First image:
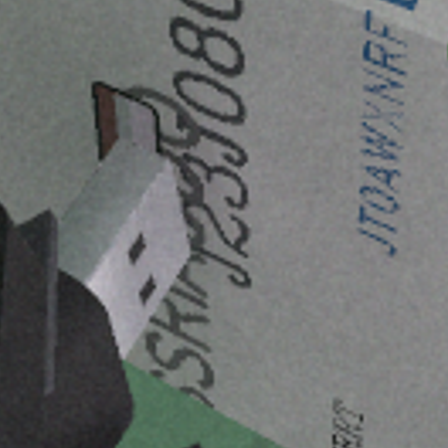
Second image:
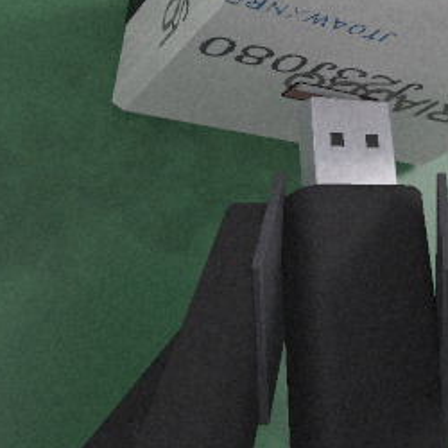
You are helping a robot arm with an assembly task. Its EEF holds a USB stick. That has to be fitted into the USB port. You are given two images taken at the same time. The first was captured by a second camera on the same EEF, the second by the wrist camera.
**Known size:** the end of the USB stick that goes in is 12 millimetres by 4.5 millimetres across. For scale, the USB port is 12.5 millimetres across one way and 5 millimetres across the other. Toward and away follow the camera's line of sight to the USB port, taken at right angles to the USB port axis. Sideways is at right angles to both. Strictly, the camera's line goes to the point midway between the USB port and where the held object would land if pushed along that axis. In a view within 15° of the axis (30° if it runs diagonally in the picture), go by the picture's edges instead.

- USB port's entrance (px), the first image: [130, 153]
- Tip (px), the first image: [157, 195]
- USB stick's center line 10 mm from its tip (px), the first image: [82, 305]
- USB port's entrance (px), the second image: [331, 97]
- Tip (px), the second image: [343, 103]
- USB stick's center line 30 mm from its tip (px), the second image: [364, 349]
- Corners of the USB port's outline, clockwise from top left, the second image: [283, 95], [299, 82], [377, 99], [360, 111]
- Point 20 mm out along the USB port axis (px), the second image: [326, 245]
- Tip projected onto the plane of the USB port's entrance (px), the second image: [343, 87]
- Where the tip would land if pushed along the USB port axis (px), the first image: [173, 173]
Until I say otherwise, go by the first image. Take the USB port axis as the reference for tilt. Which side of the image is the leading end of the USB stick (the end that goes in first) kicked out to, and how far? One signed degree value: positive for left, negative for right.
3°
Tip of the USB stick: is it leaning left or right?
Left.
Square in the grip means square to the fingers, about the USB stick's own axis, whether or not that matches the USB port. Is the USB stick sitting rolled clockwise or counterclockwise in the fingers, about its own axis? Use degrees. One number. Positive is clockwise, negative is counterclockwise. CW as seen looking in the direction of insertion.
32
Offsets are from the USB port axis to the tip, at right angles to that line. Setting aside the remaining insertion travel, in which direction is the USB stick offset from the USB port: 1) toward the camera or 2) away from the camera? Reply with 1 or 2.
1
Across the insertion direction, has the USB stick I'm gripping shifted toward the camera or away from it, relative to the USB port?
It has shifted toward the camera.
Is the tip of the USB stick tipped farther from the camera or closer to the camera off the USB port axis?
Closer
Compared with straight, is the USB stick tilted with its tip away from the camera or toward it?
It's tilted with its tip toward the camera.
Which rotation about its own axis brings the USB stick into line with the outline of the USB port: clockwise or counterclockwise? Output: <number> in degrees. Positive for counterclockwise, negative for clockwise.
-1
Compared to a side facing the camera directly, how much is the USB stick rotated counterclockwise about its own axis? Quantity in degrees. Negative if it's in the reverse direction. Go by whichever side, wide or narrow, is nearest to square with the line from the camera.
25
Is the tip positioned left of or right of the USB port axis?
Right
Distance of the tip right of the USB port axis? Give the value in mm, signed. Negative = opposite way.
3.4
